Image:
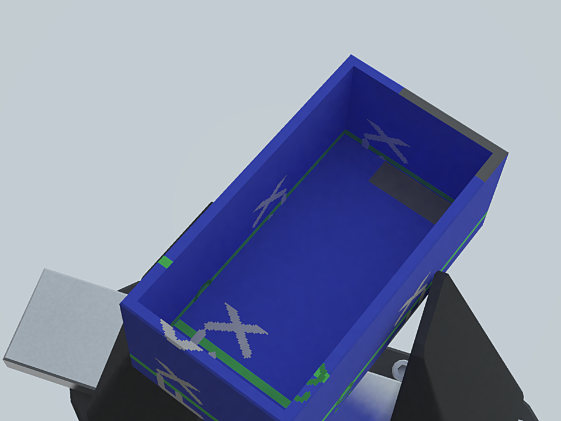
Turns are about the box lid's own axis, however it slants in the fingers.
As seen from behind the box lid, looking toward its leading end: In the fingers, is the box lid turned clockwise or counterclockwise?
counterclockwise
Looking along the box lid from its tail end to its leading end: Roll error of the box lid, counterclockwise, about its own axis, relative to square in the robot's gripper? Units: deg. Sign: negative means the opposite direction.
19.0
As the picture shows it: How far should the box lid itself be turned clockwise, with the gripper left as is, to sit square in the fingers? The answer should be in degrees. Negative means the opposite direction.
-19.0
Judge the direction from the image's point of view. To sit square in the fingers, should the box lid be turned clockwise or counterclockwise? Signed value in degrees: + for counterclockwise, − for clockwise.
19.0
